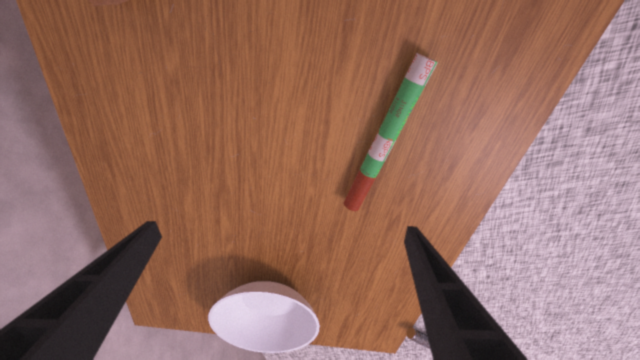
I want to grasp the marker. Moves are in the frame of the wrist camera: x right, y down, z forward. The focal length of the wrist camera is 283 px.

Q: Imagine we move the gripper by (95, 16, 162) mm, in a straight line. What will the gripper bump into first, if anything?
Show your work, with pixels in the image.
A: Path of the gripper's tip: (281, 231) to (410, 216)
Height above the table: 153 mm to 25 mm
Nothing is in the way.
Answer: Nothing

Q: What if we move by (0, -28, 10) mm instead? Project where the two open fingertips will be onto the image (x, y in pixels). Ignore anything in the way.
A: (174, 151) and (397, 154)

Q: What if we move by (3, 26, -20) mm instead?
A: (128, 337) and (439, 346)
